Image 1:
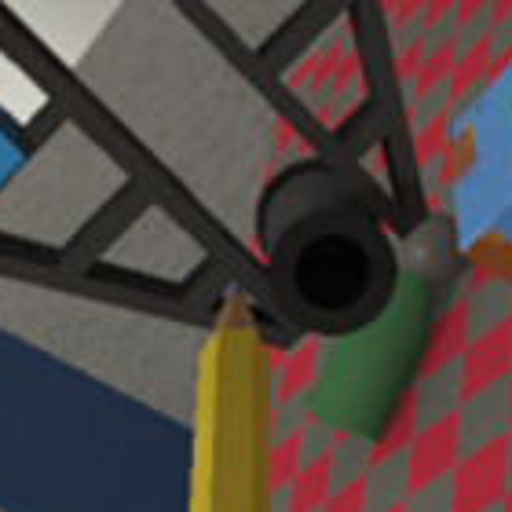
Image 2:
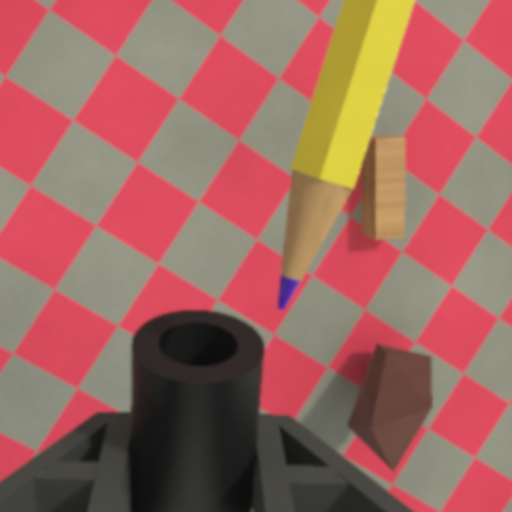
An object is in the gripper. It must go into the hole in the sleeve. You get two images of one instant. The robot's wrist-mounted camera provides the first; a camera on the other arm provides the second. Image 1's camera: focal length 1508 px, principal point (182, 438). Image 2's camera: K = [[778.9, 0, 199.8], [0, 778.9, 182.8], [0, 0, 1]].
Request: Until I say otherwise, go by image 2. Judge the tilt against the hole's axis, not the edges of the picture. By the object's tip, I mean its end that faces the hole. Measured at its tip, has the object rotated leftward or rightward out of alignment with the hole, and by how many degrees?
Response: Leftward, 13.4°
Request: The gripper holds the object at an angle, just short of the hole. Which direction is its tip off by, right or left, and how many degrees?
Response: Left, 13.4 degrees
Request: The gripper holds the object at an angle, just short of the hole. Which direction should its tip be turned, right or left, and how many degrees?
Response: Right, 13.4 degrees
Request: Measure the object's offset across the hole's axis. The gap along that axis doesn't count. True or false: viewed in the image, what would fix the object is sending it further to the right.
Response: False
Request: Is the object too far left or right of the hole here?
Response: right
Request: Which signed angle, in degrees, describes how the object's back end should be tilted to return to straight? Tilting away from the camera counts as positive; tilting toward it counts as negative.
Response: -16.2°
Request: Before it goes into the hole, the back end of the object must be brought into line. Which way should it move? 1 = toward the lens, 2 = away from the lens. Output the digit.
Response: 1
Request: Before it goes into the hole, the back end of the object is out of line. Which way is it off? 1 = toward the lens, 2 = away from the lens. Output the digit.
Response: 2
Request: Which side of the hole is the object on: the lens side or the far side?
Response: the lens side
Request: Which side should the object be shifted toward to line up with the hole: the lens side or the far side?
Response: the far side
